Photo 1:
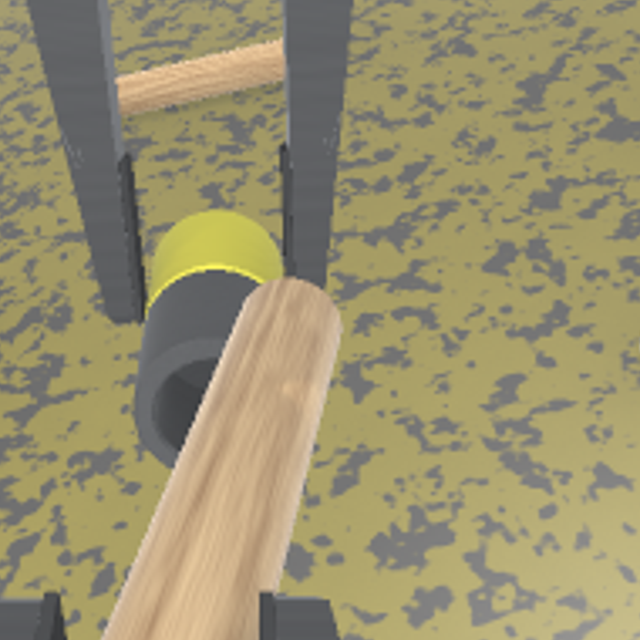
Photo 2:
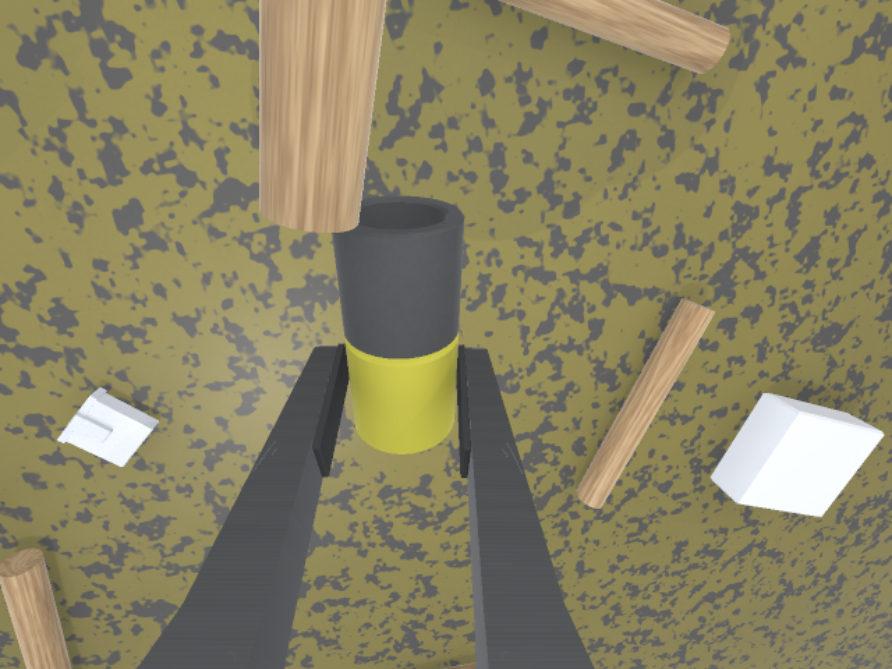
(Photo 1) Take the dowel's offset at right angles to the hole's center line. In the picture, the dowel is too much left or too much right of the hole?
Too much right
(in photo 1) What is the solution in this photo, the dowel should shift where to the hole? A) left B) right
A
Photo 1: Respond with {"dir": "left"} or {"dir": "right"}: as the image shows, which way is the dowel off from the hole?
{"dir": "right"}
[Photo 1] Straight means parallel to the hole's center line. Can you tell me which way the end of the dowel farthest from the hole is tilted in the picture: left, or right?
Left
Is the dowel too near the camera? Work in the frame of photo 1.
Yes
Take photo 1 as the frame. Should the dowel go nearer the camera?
No
